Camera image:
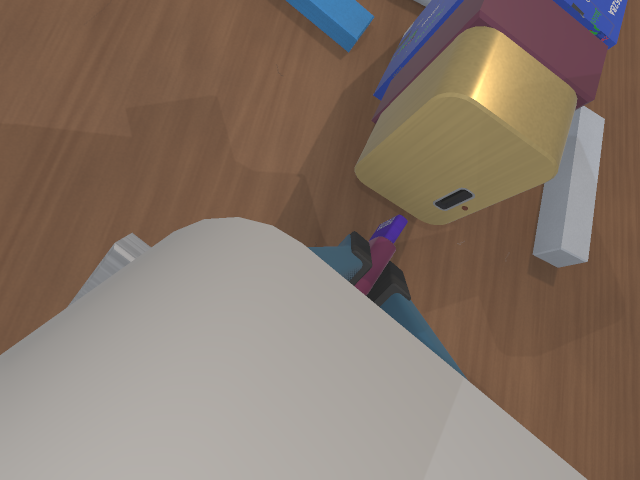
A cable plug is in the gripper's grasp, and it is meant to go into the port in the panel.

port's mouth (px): (453, 199)
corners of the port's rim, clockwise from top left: (433, 203), (463, 188), (474, 195), (443, 210)
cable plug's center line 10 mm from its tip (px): (379, 243)
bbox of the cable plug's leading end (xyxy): [378, 213, 409, 232]
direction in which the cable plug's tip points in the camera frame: [0.55, -0.74, 0.39]
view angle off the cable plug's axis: 60.2°
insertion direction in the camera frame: [0.41, -0.84, 0.36]
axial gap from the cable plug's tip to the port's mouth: 8 mm
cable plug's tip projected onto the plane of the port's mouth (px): (400, 205)
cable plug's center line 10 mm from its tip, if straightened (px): (383, 246)

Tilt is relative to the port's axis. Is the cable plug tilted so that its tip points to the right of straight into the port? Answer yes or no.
yes

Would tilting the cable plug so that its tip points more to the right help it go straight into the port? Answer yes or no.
no

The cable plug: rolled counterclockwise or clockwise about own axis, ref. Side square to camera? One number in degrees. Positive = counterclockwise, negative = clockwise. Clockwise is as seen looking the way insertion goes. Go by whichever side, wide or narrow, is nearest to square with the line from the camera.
-15.8

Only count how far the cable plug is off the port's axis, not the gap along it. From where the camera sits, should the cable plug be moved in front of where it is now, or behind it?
in front

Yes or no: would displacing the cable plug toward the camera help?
Yes
